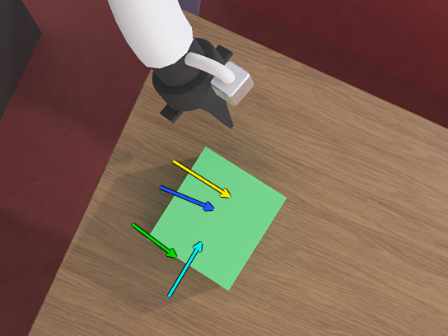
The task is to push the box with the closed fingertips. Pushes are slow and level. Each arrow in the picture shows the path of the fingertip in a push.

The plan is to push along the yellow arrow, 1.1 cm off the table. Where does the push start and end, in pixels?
From (173, 161) to (228, 195)

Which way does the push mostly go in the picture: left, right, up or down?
right

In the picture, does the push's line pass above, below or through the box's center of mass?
Above it

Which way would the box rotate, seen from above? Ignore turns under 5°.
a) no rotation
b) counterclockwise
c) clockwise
c
